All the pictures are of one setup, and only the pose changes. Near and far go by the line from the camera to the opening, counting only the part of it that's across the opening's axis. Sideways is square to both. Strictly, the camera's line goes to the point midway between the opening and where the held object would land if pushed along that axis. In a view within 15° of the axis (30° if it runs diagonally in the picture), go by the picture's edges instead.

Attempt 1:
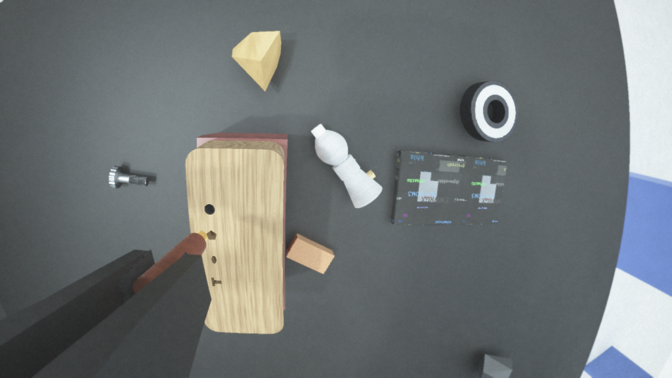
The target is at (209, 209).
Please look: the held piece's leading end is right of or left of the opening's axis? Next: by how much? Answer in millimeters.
Right, 3.0 mm

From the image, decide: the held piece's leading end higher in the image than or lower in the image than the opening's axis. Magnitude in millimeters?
Lower, 0.3 mm

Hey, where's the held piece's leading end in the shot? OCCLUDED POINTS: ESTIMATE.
(202, 235)

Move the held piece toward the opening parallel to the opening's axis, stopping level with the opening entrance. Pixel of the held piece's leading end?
(216, 209)

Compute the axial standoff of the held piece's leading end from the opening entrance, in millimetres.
25.2 mm

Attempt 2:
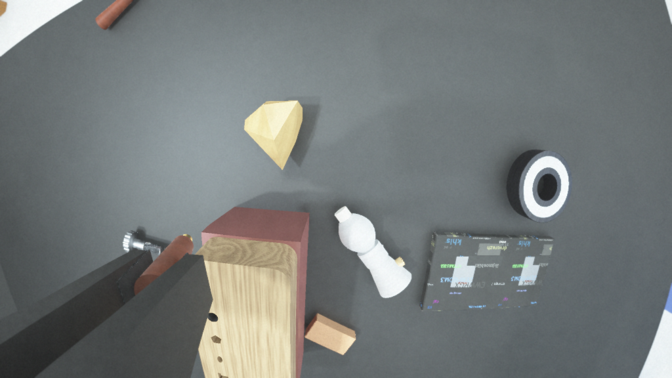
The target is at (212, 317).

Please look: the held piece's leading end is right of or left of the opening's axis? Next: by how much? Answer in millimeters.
Left, 24.8 mm

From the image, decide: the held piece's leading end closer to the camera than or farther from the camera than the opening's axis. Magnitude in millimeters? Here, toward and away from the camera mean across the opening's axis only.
Closer, 23.6 mm

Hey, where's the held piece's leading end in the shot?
(186, 239)

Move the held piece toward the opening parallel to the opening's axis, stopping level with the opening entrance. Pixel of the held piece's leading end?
(188, 238)

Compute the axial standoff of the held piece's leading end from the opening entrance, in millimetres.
1.2 mm

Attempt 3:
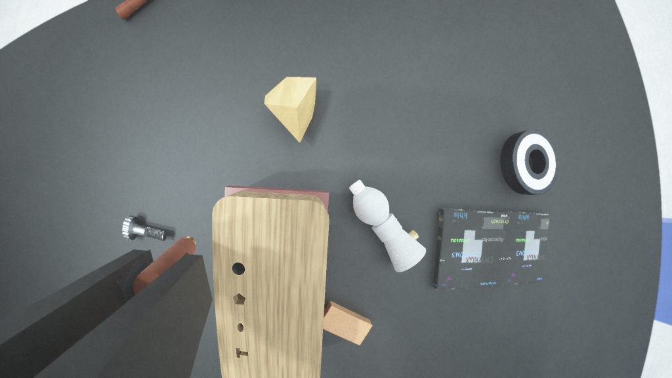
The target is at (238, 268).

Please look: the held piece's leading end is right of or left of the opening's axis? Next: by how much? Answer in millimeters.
Left, 16.7 mm

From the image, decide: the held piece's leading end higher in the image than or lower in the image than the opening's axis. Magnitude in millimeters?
Higher, 10.0 mm

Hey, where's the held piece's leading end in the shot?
(190, 241)

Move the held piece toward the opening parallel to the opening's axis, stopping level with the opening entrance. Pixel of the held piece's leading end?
(191, 240)

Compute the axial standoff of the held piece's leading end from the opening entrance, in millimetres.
1.9 mm
